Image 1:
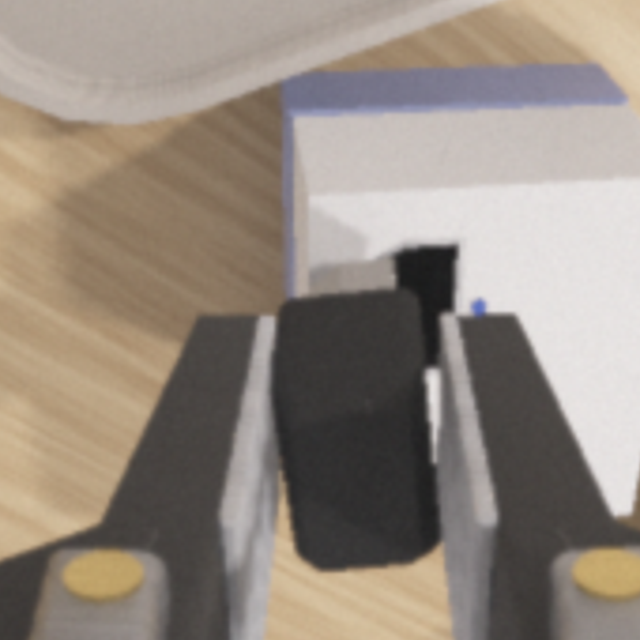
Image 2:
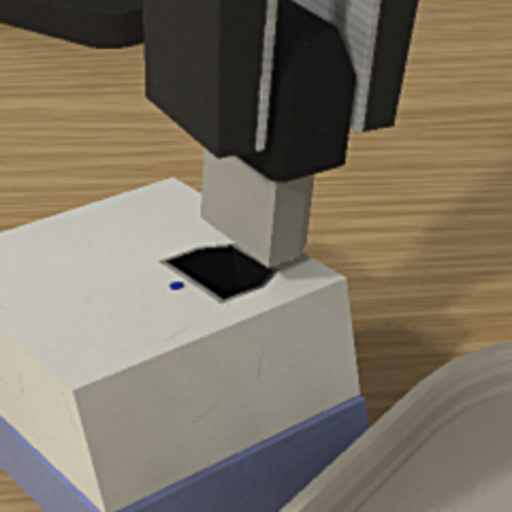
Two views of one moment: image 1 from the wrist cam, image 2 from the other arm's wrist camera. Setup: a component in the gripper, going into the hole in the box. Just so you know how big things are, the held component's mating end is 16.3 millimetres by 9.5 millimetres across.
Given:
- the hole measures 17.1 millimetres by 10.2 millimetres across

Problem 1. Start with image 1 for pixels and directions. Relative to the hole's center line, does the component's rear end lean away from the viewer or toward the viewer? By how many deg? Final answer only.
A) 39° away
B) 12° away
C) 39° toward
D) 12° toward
D
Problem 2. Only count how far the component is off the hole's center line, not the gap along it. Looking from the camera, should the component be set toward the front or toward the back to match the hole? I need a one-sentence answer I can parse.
It should be set toward the back.
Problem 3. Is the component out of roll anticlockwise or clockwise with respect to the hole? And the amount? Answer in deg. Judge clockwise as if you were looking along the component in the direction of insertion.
6° anticlockwise
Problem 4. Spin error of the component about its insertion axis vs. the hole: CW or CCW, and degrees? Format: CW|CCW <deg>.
CCW 6
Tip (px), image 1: [357, 329]
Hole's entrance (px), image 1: [412, 310]
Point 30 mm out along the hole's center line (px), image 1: [464, 478]
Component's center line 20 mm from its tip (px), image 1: [357, 409]
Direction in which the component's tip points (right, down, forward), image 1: [0.00, -0.25, 0.97]
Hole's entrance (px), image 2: [223, 269]
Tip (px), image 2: [258, 235]
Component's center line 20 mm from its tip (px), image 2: [268, 118]
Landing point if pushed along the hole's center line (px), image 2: [261, 254]
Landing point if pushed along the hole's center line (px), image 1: [353, 313]
